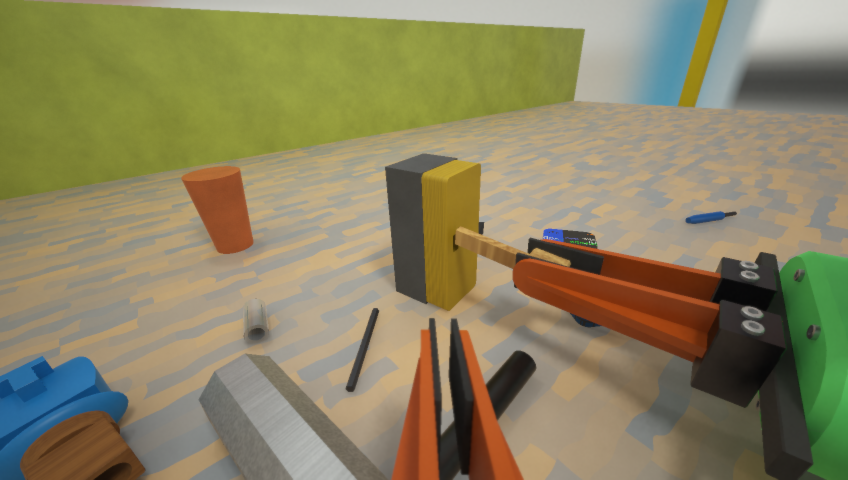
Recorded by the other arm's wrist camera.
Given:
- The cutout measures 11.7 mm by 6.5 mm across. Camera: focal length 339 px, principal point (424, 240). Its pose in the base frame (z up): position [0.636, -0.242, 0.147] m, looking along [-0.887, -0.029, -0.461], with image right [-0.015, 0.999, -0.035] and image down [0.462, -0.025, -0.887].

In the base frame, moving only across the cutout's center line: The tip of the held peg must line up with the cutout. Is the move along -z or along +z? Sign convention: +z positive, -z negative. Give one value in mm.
-5.0

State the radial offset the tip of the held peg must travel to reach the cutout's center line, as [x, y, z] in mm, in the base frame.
[0.4, -0.3, -5.0]

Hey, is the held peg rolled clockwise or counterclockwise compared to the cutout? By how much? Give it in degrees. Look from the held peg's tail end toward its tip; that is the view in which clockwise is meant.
Can't tell exactly from this view: somewhere between 7° clockwise and 21° counterclockwise. A closer look or another angle would help.

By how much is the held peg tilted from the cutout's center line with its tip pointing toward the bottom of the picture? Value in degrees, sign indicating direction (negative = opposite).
-6

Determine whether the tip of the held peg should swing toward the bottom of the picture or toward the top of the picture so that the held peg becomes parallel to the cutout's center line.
Down

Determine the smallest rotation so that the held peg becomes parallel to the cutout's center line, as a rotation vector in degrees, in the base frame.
[6, -4, 0]

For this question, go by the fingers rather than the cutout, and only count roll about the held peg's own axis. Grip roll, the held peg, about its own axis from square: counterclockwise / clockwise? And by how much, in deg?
Hard to tell from this view: somewhere between 21° clockwise and 7° counterclockwise. I'd look again from closer, or from another side.

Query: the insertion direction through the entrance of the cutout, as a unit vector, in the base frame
[-0.59, -0.81, 0.00]

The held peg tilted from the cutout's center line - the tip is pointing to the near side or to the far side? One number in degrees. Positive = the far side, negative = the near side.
-4

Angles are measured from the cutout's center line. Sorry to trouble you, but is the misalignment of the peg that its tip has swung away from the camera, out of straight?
No

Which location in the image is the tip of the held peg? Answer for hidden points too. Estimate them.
(457, 235)

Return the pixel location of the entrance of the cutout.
(455, 242)

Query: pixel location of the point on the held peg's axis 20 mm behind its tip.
(486, 247)

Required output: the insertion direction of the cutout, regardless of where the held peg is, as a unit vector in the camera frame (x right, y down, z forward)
[-0.80, -0.25, 0.54]

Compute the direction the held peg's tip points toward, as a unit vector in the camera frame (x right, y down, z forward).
[-0.80, -0.36, 0.48]

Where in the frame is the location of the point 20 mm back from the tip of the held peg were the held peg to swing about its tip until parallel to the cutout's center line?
(487, 243)

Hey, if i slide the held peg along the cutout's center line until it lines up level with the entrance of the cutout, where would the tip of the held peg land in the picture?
(456, 234)

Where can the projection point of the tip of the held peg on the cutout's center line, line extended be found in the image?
(456, 242)

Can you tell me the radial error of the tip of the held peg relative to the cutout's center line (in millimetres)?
5.0 mm
